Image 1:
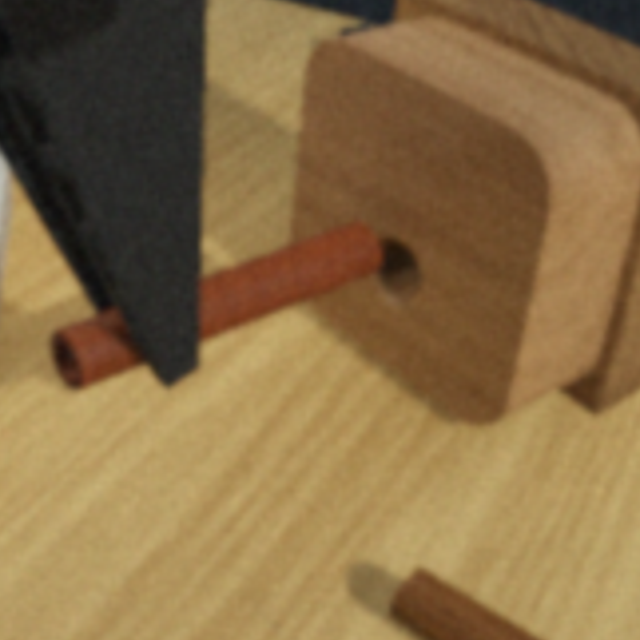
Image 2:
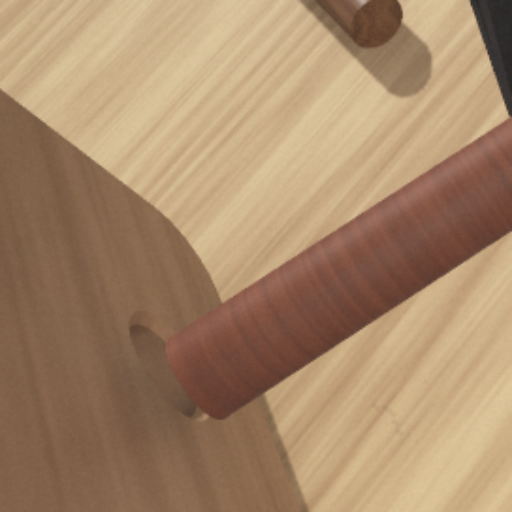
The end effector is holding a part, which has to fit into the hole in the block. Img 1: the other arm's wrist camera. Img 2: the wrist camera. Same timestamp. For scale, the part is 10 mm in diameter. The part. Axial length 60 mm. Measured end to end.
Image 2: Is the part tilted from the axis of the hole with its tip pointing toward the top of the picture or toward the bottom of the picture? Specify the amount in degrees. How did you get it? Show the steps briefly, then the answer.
Tip at [197, 377]
30 mm back along its center line: [447, 215]
If it were straight, that would be at [449, 219]
The difference has a component of 4.0 px toward the top of the picture
At about 9.71 px/mm, that's 4.0 / 9.71 = 0.4 mm
Its back end leans asin(0.4 / 30) = 1° that way, so its tip points toward the bottom of the picture
Answer: down, 1°

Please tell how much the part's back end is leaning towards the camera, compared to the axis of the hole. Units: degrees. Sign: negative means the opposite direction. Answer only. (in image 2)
-1

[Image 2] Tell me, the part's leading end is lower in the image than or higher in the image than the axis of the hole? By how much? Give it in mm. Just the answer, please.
lower, 2.6 mm

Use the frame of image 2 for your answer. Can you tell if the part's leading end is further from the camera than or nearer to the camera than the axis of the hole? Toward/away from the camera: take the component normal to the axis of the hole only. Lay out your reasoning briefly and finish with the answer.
Image 2: tip at [197, 377], hole at [171, 365]
Image 1: tip at [361, 248], hole at [394, 272]
Let g be the gap along the axis, d the offset away from image 2's camera, and s the offset downward in image 2
s ≈ 2.6 mm
In image 2 it looks 1.3 mm out along the axis: 0.94 g + 0.35 d = 1.3
In image 1 it looks -6.0 mm across the axis (down is positive): 0.99 d - 0.12 s = -6.0
Solving: g = 3.5 mm, d = -5.7 mm
Answer: nearer

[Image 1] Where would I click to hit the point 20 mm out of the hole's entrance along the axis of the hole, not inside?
[307, 306]

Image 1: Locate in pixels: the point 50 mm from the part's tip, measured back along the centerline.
[121, 339]

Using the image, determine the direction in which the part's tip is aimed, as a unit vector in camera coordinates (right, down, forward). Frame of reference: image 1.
[0.79, -0.27, 0.55]

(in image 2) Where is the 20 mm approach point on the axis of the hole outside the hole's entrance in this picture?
[332, 264]

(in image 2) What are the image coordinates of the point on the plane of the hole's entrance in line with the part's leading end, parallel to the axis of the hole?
[167, 397]

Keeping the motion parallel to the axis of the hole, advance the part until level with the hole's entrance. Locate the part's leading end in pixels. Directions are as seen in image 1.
[376, 243]
